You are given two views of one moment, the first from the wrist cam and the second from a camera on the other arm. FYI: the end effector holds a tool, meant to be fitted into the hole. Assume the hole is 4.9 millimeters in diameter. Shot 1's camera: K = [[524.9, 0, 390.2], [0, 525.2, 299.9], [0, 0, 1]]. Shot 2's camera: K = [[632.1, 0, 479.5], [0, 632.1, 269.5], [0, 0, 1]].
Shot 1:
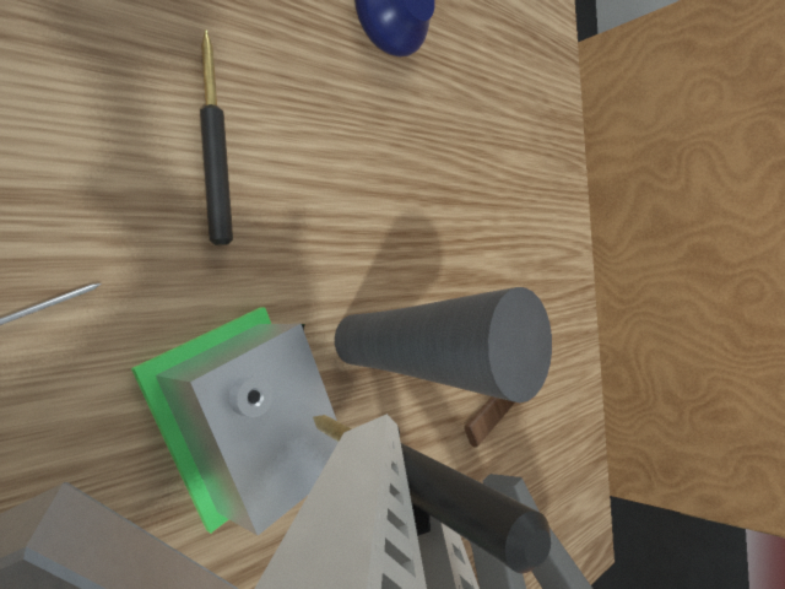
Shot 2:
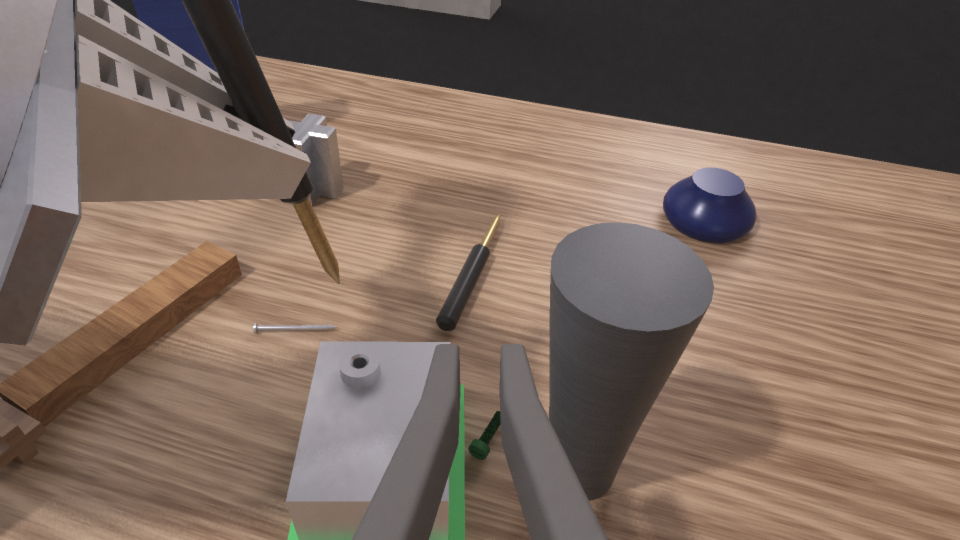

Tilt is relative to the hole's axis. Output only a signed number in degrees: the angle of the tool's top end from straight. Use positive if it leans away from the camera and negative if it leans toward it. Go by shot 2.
4.6

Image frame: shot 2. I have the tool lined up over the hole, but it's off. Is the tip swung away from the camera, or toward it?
Toward the camera.

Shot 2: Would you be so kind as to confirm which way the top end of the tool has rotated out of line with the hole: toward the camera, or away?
Away

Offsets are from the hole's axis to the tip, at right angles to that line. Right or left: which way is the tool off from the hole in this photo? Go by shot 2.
It's off to the left.

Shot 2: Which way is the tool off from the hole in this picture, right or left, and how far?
Left, 2.7 mm

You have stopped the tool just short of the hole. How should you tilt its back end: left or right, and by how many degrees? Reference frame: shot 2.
Right, 12.7°
